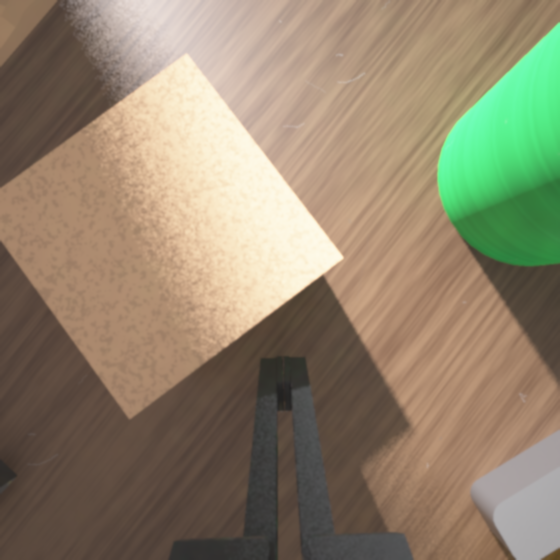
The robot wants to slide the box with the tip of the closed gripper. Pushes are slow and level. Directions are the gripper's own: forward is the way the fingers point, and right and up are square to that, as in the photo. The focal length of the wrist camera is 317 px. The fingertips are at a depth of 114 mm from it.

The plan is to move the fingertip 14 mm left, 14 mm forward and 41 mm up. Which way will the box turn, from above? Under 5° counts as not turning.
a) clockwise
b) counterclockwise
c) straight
b

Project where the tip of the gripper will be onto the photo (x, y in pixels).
(240, 250)

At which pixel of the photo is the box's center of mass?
(185, 245)
